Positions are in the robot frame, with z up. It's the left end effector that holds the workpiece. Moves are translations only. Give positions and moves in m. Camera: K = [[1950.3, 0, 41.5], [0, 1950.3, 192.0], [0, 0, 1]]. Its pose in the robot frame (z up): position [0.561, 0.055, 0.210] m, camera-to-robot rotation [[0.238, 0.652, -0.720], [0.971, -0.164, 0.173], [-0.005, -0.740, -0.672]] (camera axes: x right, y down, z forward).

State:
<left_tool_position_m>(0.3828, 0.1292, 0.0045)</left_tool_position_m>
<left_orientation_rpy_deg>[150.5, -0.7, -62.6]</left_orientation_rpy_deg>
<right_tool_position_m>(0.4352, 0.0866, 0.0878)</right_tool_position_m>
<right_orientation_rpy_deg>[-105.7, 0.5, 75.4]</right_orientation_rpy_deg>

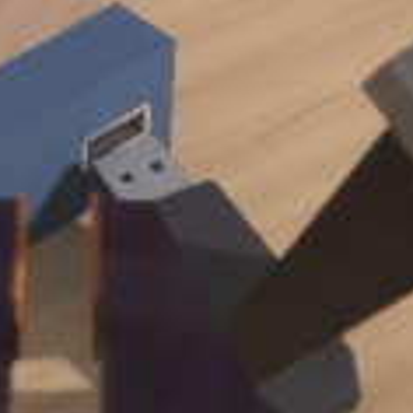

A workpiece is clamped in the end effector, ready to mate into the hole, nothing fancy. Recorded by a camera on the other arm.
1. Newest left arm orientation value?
[150.5, -0.7, -62.6]
